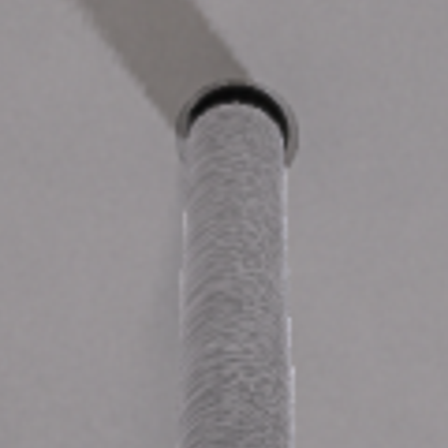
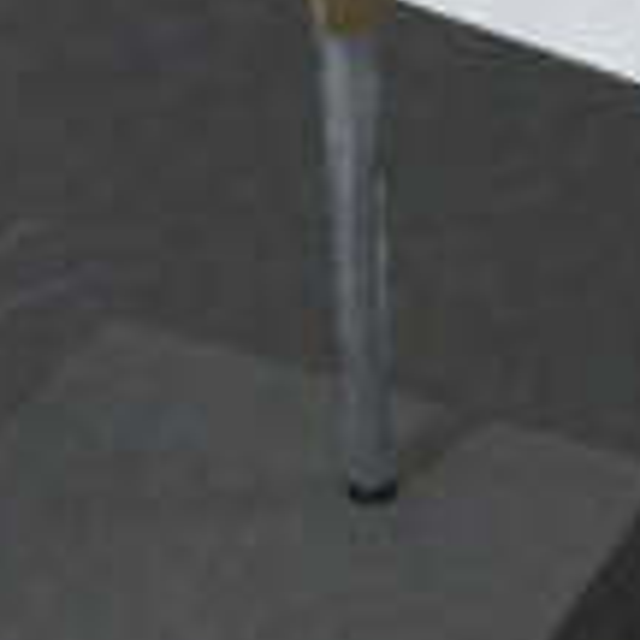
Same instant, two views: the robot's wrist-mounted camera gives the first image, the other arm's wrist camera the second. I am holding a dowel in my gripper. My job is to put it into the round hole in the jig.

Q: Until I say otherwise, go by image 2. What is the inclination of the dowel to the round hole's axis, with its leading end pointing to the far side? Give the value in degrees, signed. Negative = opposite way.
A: 2
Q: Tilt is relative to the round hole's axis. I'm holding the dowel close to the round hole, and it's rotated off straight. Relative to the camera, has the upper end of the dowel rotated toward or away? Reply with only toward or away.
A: toward
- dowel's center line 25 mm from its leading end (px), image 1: (235, 379)
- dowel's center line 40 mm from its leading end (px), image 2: (351, 133)
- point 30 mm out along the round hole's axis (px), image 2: (355, 232)
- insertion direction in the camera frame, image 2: [0.05, 0.77, 0.64]
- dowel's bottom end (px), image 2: (372, 477)
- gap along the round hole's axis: 1.2 mm
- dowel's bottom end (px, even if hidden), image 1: (234, 144)
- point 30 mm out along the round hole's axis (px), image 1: (215, 423)
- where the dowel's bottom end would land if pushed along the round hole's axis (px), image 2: (373, 486)
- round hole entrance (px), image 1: (236, 136)
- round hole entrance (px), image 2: (372, 487)
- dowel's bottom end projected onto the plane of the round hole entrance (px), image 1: (235, 134)
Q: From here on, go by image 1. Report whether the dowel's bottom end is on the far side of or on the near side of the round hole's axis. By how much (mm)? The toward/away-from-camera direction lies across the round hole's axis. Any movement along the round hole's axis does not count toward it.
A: near side, 0.1 mm
